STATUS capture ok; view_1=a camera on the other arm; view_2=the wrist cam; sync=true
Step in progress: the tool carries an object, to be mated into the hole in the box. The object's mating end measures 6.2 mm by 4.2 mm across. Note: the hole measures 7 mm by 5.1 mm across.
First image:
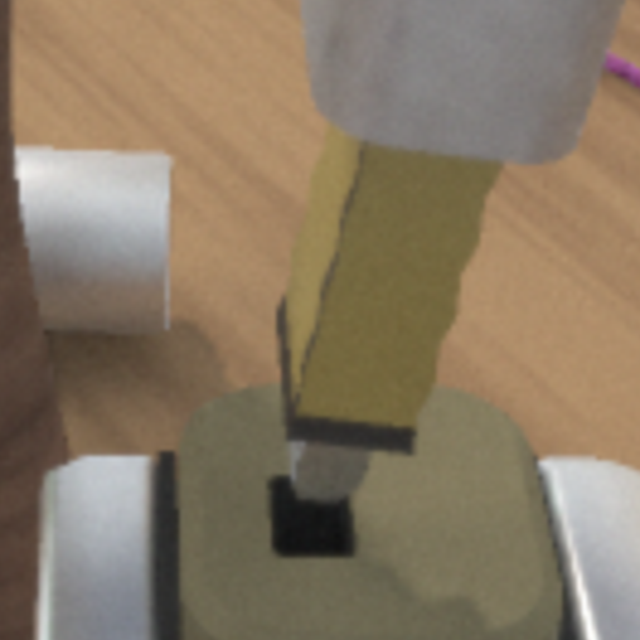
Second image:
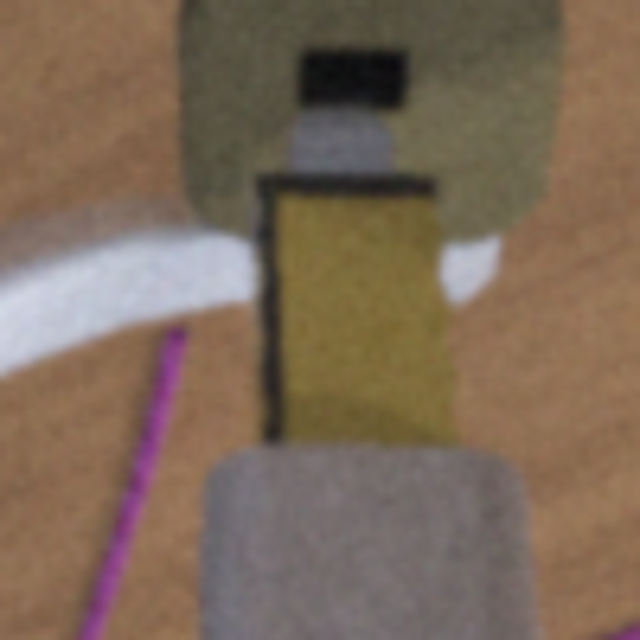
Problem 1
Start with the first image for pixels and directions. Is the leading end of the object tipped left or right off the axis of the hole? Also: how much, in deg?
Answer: Left, 9°
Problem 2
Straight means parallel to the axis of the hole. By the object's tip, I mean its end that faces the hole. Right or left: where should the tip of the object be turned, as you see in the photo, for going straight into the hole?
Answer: right
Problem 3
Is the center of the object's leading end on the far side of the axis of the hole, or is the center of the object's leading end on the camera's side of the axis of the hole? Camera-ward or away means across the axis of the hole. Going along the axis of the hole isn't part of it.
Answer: Camera's side
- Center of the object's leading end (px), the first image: (314, 479)
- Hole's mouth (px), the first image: (311, 515)
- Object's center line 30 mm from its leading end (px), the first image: (430, 67)
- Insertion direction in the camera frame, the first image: [0.00, 0.84, 0.55]
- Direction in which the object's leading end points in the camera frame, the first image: [-0.15, 0.82, 0.55]
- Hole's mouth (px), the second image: (353, 80)
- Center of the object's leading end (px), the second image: (337, 119)
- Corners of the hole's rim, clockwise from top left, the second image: (299, 47), (411, 48), (406, 113), (295, 112)
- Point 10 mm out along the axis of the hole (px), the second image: (363, 179)
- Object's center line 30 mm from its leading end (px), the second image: (359, 512)
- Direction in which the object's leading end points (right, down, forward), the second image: [0.02, -0.74, 0.67]
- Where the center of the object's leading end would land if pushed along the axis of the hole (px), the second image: (333, 78)
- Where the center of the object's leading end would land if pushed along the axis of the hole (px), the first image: (310, 530)
